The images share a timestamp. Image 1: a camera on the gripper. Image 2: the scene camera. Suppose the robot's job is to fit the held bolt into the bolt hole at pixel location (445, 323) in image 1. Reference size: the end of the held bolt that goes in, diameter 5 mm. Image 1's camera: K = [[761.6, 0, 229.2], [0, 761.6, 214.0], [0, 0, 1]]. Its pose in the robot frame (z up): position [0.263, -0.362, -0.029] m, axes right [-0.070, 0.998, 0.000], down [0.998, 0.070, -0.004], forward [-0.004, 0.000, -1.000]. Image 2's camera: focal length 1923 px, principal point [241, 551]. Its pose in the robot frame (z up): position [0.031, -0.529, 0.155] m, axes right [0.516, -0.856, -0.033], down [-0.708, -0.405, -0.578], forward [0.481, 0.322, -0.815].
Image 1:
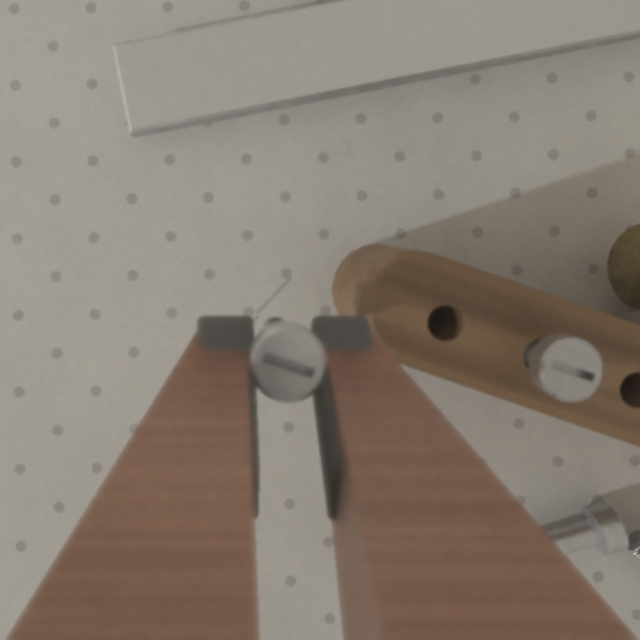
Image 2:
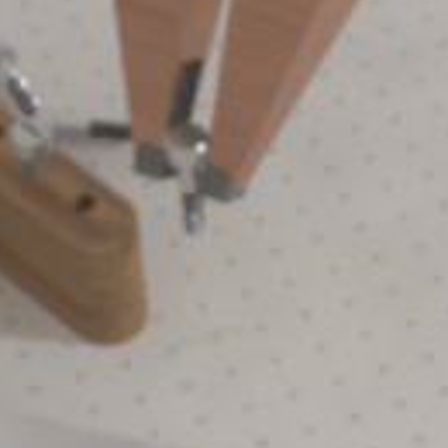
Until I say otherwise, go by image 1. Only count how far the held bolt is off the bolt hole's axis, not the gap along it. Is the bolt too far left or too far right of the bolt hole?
left

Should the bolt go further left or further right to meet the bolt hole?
right

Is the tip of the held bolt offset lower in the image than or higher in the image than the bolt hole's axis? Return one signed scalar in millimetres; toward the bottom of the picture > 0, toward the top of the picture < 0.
+1.0

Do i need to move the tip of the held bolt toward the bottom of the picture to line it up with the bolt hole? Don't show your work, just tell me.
No
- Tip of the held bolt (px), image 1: [275, 332]
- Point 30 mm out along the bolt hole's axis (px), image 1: [515, 357]
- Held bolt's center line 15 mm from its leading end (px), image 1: [282, 348]
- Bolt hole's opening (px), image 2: [84, 202]
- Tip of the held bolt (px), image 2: [193, 227]
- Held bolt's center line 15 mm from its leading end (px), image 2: [189, 177]
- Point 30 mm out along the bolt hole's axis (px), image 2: [70, 100]
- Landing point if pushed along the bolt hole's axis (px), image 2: [193, 237]
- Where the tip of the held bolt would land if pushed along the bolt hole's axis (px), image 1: [274, 329]
